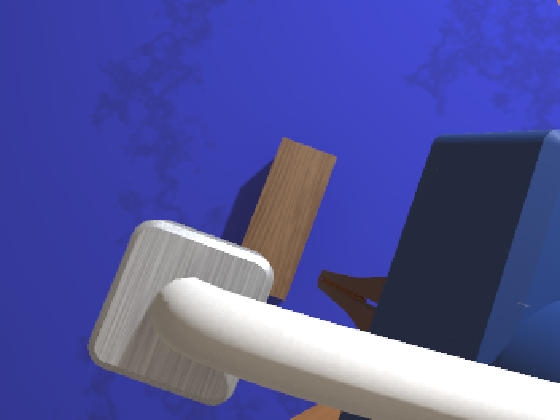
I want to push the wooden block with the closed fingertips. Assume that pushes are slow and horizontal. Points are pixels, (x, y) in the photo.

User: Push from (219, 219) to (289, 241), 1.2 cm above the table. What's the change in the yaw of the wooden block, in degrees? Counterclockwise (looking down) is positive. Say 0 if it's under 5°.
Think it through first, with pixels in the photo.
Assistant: In the photo, it goes mostly right.
The center of mass is at (285, 218).
The push's line passes below the center of mass.
Pushing right, below the center of mass, turns it counterclockwise.
Answer: 46
